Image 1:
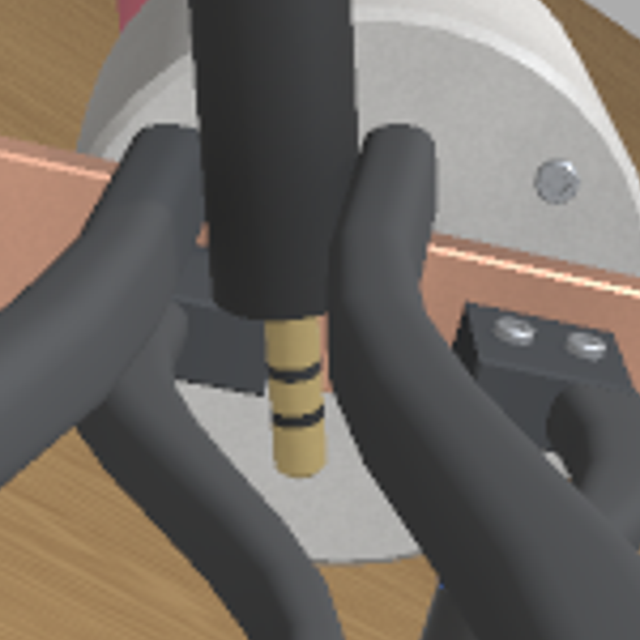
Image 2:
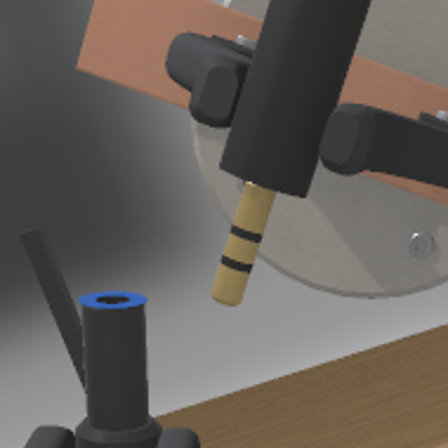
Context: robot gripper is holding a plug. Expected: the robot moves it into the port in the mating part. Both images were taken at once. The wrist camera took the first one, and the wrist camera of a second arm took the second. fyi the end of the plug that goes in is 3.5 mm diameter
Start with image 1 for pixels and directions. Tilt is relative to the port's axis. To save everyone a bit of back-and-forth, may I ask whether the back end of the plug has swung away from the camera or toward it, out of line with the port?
Toward

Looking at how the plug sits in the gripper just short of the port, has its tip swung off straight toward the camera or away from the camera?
Its tip has swung 7° away from the camera.

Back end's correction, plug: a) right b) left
a

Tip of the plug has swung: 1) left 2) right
2

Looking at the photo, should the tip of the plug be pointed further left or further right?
It should be pointed further left.

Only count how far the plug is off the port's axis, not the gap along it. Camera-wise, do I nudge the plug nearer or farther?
nearer

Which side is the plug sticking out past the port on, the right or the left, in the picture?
left

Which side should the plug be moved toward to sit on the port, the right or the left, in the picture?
right

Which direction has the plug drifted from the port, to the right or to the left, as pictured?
It has drifted to the left.
